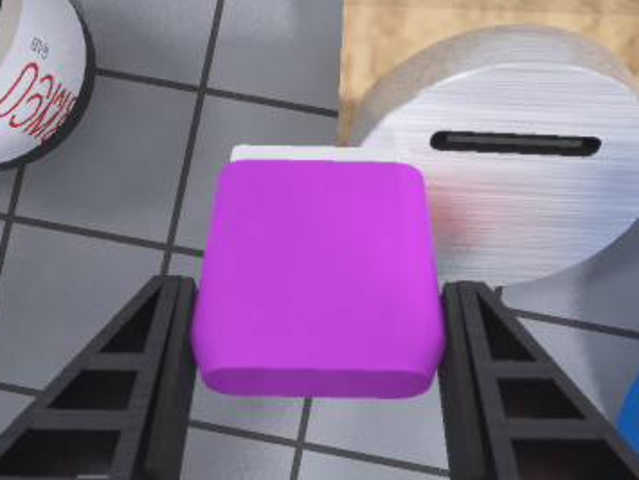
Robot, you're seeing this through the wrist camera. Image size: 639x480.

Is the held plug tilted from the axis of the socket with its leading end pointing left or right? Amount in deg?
left, 1°
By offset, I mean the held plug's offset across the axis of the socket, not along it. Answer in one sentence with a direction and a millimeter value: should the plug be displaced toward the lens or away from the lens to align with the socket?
It should be displaced 10.7 mm away from the lens.
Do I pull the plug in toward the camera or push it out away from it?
Push it out away from the camera, 10.7 mm.
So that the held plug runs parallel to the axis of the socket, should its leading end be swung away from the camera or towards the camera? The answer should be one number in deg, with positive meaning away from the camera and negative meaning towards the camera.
+3
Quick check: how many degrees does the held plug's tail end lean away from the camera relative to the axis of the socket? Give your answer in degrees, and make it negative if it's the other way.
+3
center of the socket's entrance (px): [514, 143]
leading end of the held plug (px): [321, 155]
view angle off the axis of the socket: 42°
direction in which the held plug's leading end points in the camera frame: [0.01, -0.79, 0.61]
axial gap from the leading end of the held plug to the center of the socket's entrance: 8.9 mm
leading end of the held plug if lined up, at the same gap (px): [522, 175]
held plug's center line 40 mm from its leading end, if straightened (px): [308, 346]
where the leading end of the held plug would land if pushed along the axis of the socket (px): [323, 125]
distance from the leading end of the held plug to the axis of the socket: 37.2 mm
